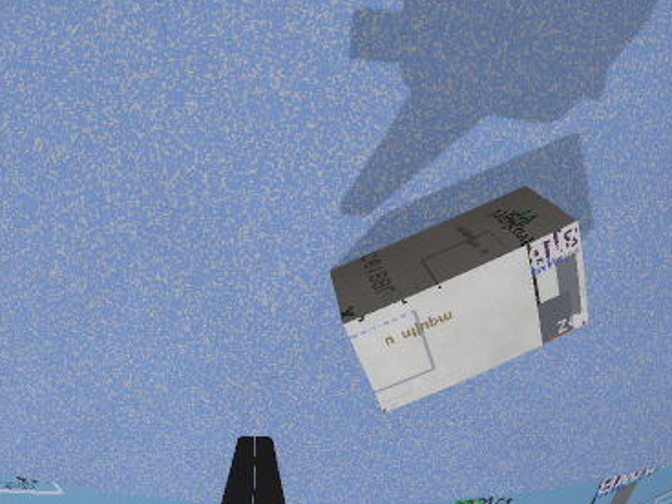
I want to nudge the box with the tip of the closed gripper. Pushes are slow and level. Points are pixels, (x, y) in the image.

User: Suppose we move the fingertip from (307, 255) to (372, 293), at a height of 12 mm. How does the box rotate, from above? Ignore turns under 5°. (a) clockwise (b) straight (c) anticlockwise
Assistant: c
